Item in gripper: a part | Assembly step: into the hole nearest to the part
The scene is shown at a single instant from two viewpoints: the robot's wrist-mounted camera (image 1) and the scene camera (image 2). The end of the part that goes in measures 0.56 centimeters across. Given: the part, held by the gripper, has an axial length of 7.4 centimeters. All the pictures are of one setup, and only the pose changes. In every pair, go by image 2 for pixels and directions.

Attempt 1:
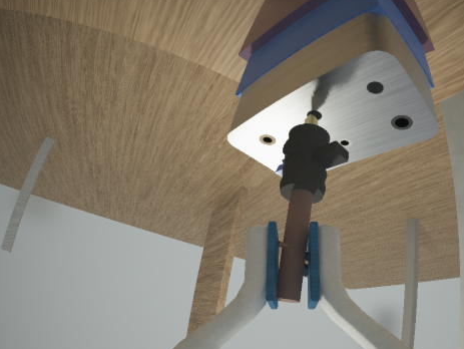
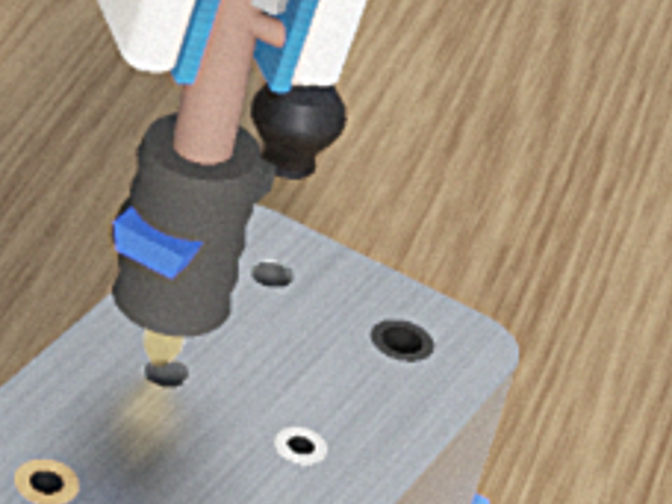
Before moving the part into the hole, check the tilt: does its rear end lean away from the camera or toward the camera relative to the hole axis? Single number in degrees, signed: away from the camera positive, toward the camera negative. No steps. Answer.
0
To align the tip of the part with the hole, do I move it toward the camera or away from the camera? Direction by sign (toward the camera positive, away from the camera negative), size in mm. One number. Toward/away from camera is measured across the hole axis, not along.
0
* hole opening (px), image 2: [165, 371]

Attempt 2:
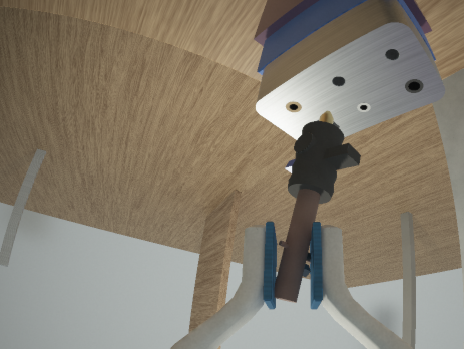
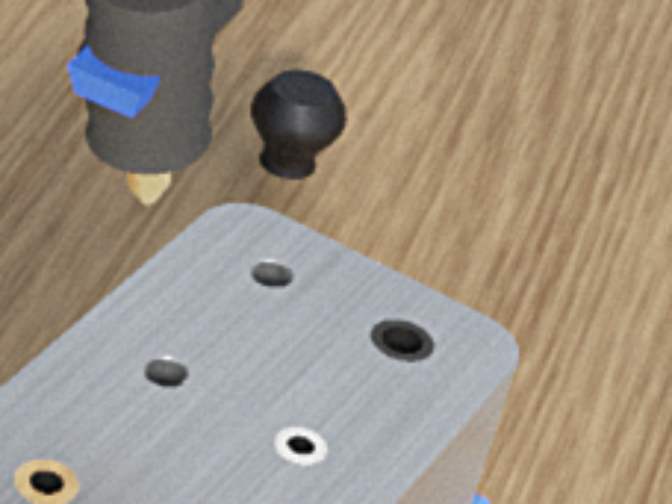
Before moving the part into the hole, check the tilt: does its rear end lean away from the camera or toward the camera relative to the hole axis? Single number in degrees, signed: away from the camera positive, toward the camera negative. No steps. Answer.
-7
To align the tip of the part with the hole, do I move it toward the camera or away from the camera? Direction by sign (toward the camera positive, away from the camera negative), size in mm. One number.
3
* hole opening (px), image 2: [165, 371]

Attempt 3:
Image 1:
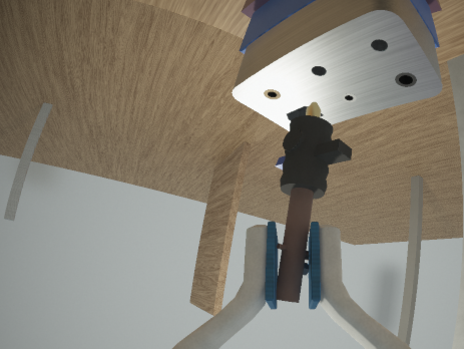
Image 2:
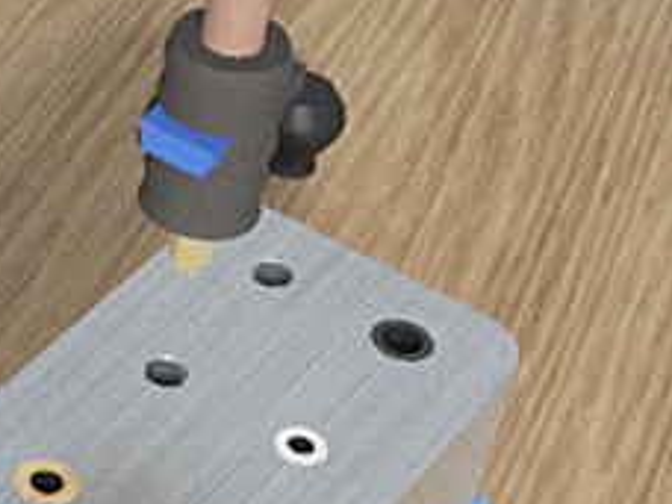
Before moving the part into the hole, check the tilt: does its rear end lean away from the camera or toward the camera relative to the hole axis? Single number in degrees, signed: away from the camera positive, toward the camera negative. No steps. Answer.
0
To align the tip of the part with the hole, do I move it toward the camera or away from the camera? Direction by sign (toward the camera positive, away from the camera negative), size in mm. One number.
0
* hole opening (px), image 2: [165, 371]

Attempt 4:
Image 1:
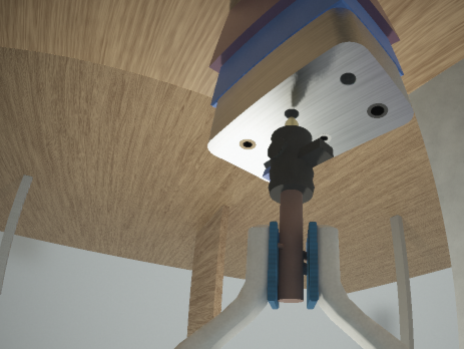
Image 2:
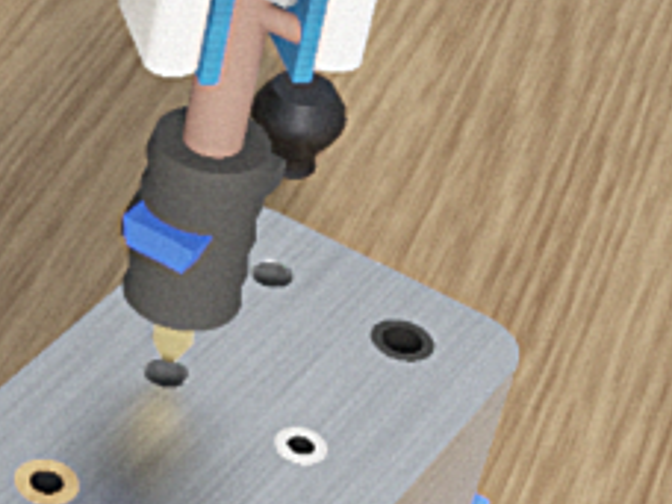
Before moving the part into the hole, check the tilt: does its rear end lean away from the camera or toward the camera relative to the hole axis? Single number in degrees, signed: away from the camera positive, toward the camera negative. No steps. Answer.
0
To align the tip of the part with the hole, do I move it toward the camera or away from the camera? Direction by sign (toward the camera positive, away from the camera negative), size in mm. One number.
0
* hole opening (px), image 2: [165, 371]
